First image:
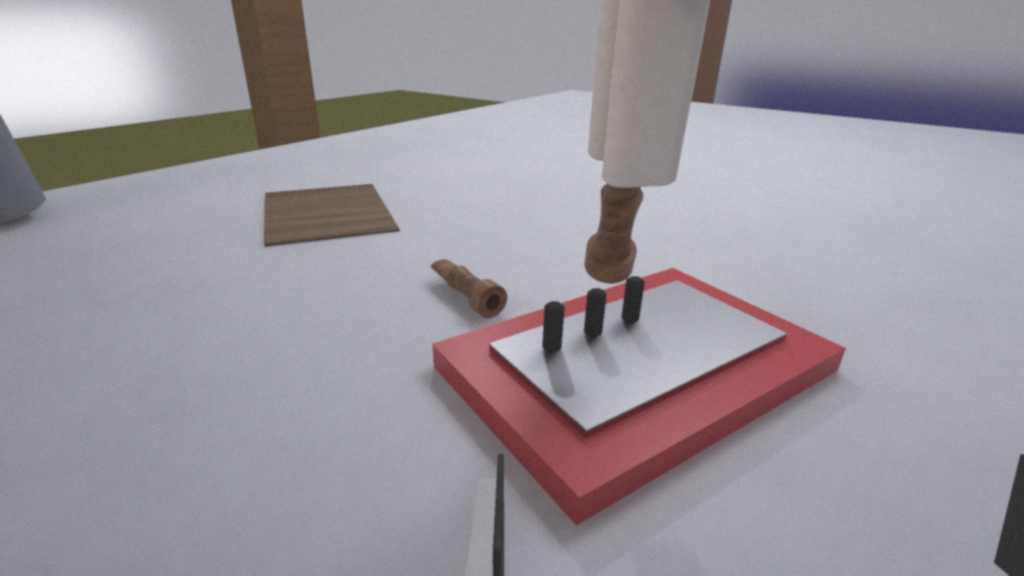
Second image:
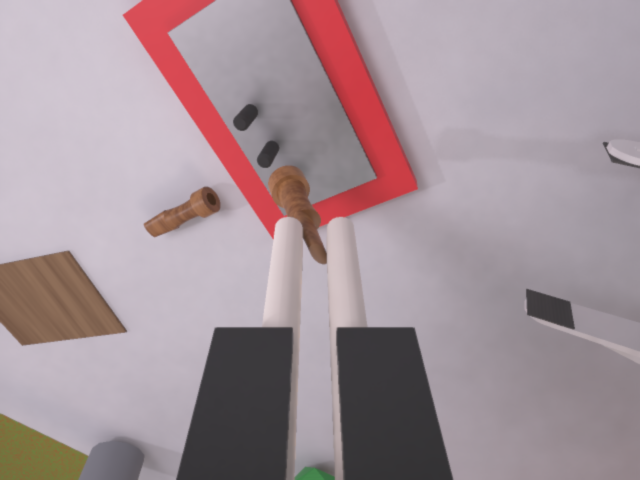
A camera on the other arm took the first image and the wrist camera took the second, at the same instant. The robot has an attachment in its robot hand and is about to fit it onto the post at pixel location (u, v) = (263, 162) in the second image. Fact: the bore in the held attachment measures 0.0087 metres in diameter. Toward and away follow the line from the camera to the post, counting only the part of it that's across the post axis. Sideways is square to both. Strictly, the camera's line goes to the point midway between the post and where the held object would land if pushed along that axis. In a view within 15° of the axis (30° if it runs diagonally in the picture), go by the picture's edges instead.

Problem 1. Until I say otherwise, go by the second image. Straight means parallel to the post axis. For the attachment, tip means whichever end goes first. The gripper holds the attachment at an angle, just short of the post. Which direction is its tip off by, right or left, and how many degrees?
Left, 23 degrees
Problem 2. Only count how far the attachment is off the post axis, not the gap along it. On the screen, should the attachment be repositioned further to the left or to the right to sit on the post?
It should be repositioned further to the left.
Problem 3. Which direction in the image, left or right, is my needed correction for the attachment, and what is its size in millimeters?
Left, 14.2 mm
